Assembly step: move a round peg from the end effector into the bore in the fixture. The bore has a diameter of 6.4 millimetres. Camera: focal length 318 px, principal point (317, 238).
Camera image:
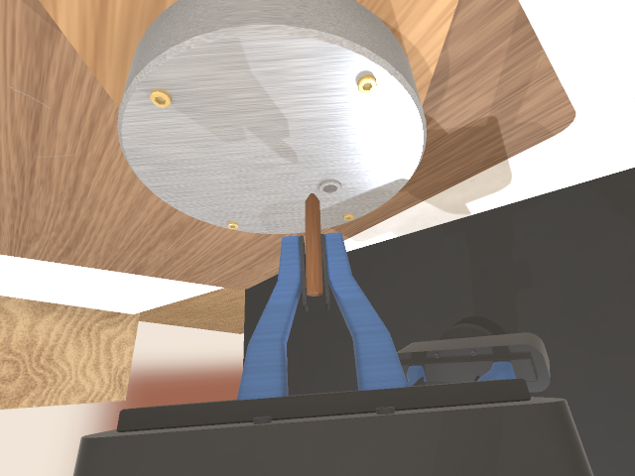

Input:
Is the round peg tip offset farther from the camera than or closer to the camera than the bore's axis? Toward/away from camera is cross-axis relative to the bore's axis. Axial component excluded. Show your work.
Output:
Leading end at (312, 194), bore at (330, 189)
Gap along the axis ≈ 8.5 mm
Pushed straight in, it lands at (311, 177)
Its miss has a component of 13.2 px closer to the camera
Scale that way ≈ 1.31 px/mm
Offset = 13.2 / 1.31 = 10.1 mm
Answer: Closer
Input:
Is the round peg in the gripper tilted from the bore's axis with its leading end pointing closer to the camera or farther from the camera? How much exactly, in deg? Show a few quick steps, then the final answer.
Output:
Leading end at (312, 194)
30 mm back along its center line: (313, 261)
If it were straight, that would be at (317, 261)
The difference has a component of 0.2 px closer to the camera
At about 0.96 px/mm, that's 0.2 / 0.96 = 0.2 mm
Its tail end leans asin(0.2 / 30) = 0° that way
Answer: 0°
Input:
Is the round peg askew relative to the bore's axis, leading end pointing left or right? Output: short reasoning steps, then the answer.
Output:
Leading end at (312, 194)
30 mm back along its center line: (313, 261)
If it were straight, that would be at (317, 261)
The difference has a component of 3.4 px left
At about 2.65 px/mm, that's 3.4 / 2.65 = 1.3 mm
Its tail end leans asin(1.3 / 30) = 2° that way, so its leading end points right
Answer: Right
